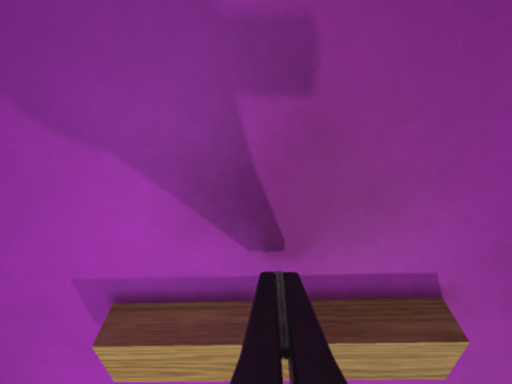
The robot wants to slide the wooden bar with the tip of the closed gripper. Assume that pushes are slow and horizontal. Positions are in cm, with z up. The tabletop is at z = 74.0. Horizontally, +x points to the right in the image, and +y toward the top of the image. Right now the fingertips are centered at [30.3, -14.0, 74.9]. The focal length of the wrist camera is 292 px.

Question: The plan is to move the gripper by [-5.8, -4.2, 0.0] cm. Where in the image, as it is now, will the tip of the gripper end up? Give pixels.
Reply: [161, 330]

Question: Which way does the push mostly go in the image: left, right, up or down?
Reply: left

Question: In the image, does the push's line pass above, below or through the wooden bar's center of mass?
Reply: Above it

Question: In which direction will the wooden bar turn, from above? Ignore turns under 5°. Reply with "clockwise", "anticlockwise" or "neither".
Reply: anticlockwise
